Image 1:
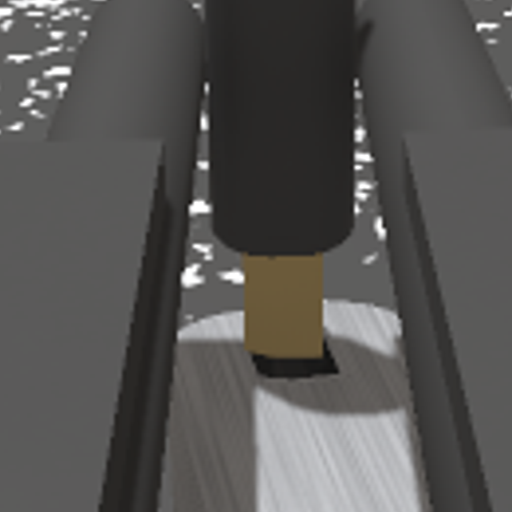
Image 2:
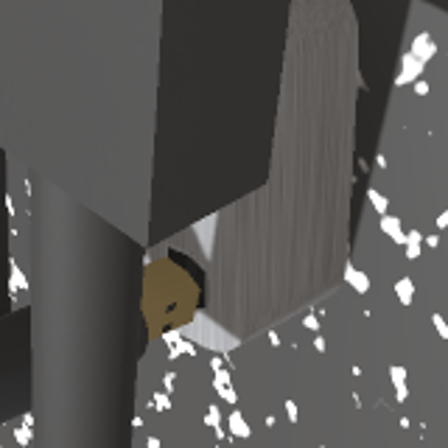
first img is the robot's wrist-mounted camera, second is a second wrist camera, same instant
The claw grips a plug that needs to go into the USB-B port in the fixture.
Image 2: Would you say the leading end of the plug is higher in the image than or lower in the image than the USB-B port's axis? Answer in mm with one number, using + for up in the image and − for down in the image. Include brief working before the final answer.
Leading end at (180, 291), USB-B port at (186, 280)
Gap along the axis ≈ 2.0 mm
Pushed straight in, it lands at (190, 286)
Its miss has a component of 6.8 px down in the image
Scale that way ≈ 7.0 px/mm
Offset = 6.8 / 7.0 = 1.0 mm
So: -1.0
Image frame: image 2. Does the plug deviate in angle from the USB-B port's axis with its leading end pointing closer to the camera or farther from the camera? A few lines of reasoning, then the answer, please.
If it were straight, the plug would be seen about 52° from end-on
It's seen about 51° from end-on
Its rear end leans 52 - 51 = 1° closer to the camera, so its leading end points farther from the camera
So: Farther
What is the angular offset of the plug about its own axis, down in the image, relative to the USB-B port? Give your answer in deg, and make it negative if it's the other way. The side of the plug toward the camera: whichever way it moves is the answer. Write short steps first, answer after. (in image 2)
Across its leading end, its midline runs from (162, 278) to (197, 304)
Matched to the USB-B port, that would run from (162, 282) to (198, 300)
So it's rolled about 11° down in the image
So: 11
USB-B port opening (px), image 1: (291, 356)
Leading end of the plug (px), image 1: (283, 335)
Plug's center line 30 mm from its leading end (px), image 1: (281, 53)
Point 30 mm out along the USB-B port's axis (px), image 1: (289, 70)
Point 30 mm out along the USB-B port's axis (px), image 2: (21, 360)
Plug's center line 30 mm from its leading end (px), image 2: (12, 364)
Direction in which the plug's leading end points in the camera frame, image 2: [0.77, -0.33, 0.54]
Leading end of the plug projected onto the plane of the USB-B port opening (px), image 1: (283, 353)
